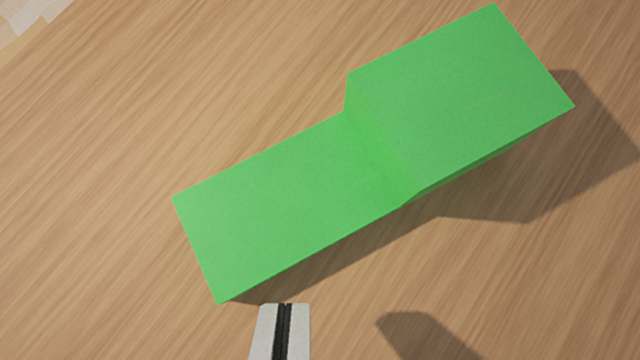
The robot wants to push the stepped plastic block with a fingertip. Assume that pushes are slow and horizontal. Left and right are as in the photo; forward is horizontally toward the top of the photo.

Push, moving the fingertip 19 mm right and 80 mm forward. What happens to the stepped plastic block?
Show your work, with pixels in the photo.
The push goes from (286, 308) to (353, 39).
In the photo, it goes mostly up.
The center of mass is at (386, 147). Projected to the push's height, it's at (396, 130).
The push's line passes left of the center of mass.
Pushing up, left of the center of mass, turns it clockwise.
Answer: It slides, and turns clockwise by about 15° (seen from above).

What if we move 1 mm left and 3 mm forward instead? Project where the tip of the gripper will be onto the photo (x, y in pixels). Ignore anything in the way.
(281, 296)

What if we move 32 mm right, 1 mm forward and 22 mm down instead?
(393, 296)

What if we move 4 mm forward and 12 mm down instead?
(290, 289)
